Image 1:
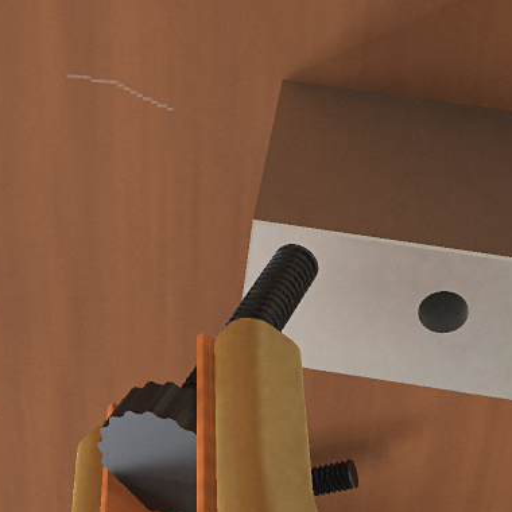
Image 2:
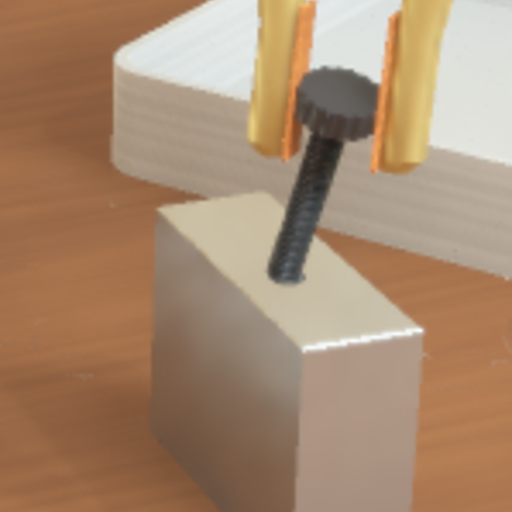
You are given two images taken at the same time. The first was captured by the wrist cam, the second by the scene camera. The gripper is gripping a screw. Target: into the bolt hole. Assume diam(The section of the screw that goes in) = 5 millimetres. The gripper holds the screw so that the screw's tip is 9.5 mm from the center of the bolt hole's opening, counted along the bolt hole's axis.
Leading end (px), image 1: (296, 263)
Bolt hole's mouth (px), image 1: (443, 312)
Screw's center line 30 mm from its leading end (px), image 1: (172, 449)
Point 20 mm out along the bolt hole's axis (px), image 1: (448, 420)
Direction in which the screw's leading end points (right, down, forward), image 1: [0.42, -0.61, 0.67]
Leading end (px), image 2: (282, 274)
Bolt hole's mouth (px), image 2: (287, 277)
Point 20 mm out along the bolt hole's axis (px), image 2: (293, 154)
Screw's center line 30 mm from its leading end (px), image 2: (338, 105)
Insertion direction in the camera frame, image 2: [0.07, 0.90, 0.44]
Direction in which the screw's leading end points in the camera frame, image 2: [-0.08, 0.76, 0.64]
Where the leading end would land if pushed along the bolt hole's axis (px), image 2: (279, 333)
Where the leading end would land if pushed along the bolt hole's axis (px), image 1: (303, 219)
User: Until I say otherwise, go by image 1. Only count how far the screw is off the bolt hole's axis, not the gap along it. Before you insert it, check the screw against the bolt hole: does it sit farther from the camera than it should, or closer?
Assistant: Closer
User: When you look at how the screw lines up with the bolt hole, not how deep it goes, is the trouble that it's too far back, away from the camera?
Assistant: No
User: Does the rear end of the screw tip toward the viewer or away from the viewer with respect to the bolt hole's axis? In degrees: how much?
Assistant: Away, 4°
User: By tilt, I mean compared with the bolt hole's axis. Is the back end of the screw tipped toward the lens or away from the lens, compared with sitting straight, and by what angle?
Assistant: Away from the lens, 4°
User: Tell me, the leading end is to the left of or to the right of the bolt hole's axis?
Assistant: Left
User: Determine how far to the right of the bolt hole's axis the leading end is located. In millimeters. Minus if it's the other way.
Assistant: -16
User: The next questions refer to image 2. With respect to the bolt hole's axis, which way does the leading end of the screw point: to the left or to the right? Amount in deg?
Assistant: Left, 12°
